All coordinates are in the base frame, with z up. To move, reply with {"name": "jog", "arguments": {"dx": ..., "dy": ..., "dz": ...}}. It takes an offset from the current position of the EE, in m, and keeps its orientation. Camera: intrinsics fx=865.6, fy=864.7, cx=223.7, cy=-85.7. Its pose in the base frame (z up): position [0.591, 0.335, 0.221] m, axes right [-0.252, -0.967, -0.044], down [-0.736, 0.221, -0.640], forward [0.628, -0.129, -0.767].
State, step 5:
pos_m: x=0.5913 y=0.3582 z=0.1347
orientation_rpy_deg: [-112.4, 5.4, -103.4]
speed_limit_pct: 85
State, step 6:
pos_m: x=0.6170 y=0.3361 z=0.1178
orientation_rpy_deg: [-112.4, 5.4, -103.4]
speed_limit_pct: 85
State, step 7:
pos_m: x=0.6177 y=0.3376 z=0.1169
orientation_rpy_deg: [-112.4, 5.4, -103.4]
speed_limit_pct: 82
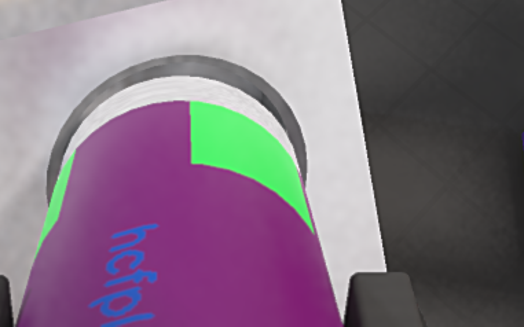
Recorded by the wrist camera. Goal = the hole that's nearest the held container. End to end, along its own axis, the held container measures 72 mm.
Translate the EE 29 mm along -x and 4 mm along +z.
{"name": "jog", "arguments": {"dx": -0.0290, "dy": 0.0000, "dz": 0.0040}}
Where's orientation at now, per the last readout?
[-112.4, 5.4, -103.4]
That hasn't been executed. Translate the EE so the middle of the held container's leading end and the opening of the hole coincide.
{"name": "jog", "arguments": {"dx": 0.0027, "dy": -0.0002, "dz": -0.0049}}
